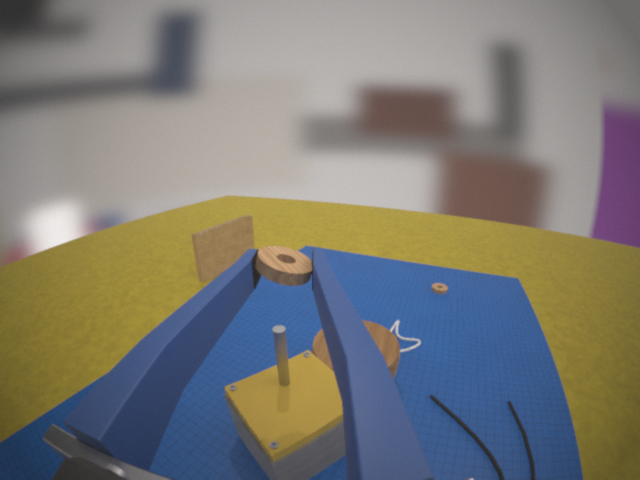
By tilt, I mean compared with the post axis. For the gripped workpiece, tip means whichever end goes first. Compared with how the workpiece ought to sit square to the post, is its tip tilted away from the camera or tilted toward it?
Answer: Away from the camera
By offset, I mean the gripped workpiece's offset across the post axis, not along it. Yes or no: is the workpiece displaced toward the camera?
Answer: Yes
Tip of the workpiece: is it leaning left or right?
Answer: Left.
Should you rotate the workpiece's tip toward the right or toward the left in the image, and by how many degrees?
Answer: Toward the right, 16°
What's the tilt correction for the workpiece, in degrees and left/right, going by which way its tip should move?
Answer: 16° right
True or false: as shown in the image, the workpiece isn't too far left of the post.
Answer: True
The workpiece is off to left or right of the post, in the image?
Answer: Right
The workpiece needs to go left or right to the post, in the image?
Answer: Left
